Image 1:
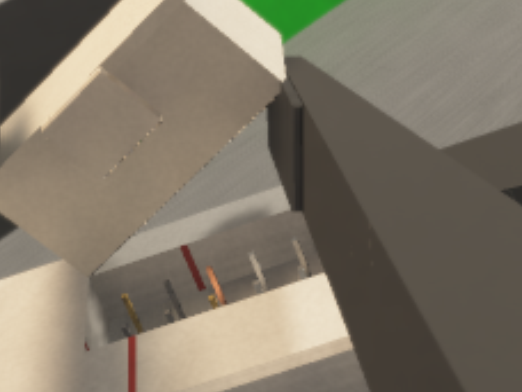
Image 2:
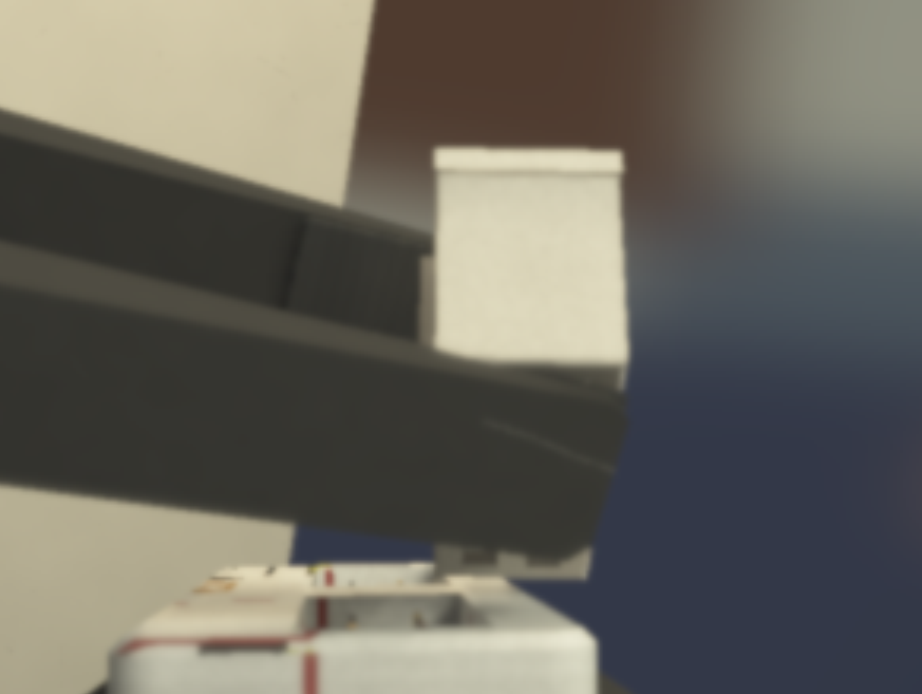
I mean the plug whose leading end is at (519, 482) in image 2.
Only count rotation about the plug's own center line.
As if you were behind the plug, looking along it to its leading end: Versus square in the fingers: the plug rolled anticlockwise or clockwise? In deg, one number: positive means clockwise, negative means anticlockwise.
5

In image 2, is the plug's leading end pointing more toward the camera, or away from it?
toward

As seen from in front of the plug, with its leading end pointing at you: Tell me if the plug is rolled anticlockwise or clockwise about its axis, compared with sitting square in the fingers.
anticlockwise

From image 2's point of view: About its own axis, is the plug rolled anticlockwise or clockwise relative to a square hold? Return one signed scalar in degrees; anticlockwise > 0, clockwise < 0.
5

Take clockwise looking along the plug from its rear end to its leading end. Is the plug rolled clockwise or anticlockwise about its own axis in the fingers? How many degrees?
5° clockwise
